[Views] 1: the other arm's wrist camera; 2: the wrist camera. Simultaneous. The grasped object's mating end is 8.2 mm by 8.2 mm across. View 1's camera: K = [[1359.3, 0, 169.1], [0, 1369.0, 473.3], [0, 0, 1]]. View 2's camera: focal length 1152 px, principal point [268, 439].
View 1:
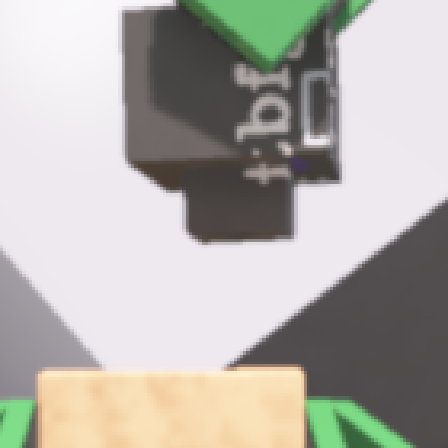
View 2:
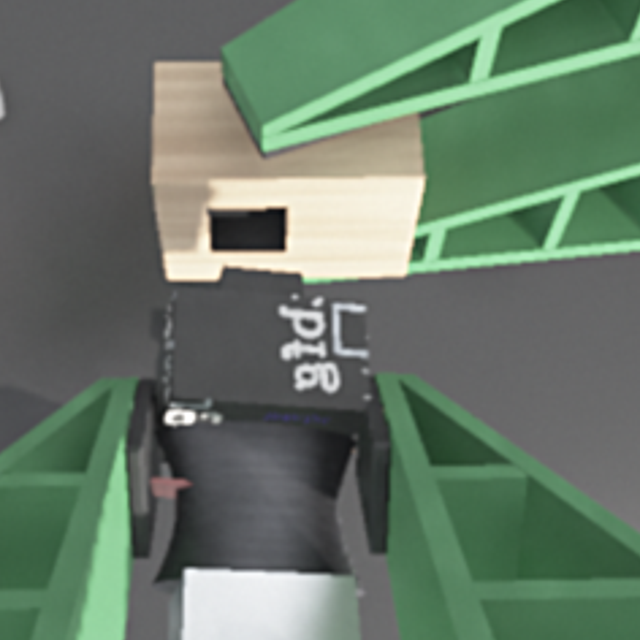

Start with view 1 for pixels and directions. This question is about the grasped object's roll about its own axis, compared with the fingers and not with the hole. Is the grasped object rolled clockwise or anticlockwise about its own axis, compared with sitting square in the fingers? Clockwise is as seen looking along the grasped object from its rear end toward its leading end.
clockwise
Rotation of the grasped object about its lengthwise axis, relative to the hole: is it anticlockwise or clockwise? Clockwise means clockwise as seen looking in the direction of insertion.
clockwise
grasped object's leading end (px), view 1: [242, 237]
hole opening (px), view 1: [174, 371]
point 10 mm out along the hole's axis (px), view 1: [173, 248]
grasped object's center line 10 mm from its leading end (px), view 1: [238, 112]
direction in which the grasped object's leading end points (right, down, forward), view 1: [0.03, 1.00, 0.07]
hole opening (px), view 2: [248, 231]
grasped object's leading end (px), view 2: [254, 288]
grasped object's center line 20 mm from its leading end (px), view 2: [257, 472]
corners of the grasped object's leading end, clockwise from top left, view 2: [223, 264], [300, 271], [284, 310], [210, 304]
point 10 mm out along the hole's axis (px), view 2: [249, 310]
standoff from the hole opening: 10.8 mm
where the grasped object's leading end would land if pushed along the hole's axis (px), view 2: [253, 200]
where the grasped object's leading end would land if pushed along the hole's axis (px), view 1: [242, 371]
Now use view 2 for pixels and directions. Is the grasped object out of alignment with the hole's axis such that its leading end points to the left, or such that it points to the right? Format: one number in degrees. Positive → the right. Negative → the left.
0.1
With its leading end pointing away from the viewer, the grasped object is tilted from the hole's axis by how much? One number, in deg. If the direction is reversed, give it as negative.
-1.2
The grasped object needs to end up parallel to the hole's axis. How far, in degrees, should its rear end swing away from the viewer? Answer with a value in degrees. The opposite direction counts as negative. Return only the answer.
-1.2
